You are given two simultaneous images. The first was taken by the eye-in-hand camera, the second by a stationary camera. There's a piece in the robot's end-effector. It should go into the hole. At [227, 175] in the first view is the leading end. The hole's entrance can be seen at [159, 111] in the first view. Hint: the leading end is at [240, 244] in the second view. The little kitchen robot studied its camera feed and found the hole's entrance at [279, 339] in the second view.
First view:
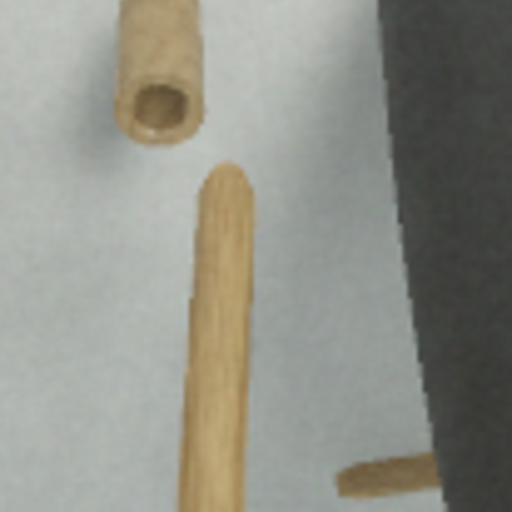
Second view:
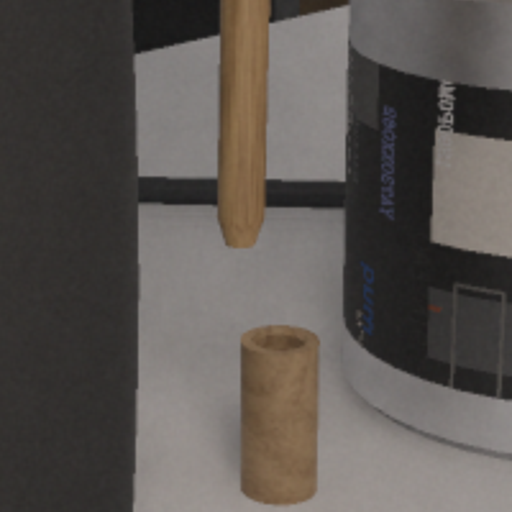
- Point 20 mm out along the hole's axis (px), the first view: [158, 230]
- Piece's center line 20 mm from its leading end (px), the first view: [220, 323]
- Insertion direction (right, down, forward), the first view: [0.00, -0.77, 0.64]
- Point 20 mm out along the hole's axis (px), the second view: [280, 186]
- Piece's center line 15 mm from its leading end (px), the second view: [242, 120]
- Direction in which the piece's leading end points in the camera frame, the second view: [0.02, 0.96, 0.26]
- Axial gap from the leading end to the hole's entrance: 14.4 mm
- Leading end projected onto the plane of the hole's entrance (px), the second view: [240, 355]
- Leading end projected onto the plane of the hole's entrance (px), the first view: [223, 93]
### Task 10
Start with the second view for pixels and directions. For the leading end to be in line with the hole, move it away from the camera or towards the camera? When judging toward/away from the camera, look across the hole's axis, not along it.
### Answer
Away
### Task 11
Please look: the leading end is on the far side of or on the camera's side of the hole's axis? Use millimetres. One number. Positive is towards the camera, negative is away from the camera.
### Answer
5.3
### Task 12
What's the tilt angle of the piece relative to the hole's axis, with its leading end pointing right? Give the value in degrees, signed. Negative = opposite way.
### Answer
-1
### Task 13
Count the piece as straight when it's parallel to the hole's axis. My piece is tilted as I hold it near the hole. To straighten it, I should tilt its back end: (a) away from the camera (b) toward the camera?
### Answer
b
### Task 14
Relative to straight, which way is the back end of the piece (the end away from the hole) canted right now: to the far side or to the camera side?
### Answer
Far side
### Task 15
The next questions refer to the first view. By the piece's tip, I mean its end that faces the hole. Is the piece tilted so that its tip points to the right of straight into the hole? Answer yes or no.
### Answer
yes
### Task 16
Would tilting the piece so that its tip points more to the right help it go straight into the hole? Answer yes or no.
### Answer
no
